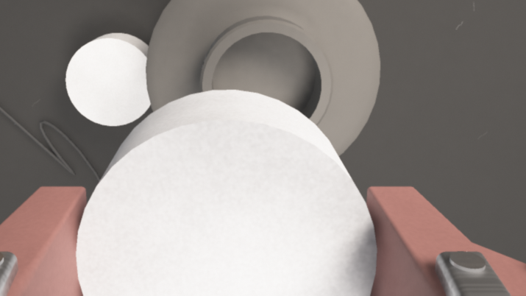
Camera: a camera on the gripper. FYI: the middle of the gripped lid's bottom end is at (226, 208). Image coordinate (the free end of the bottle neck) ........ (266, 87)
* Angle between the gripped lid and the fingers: 0.0°
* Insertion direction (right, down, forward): [0.00, -0.24, 0.97]
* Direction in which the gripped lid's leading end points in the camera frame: [0.00, -0.24, 0.97]
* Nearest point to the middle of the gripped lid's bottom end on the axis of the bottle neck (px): (292, 165)
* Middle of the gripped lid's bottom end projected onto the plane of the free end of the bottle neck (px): (226, 114)

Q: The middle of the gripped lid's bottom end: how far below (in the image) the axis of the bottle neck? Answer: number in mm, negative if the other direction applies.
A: 11

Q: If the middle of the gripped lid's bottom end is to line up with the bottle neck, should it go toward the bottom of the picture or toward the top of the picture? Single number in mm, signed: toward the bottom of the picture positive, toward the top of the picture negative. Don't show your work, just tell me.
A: -11

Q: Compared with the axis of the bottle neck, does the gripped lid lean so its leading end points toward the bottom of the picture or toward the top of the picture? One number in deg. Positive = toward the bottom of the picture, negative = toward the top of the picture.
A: 0.0
